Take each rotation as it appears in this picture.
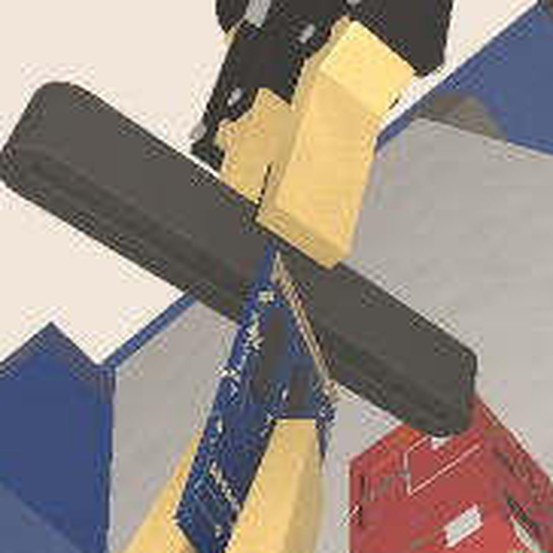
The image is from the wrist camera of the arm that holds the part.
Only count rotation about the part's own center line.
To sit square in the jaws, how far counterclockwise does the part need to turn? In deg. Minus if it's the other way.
-6
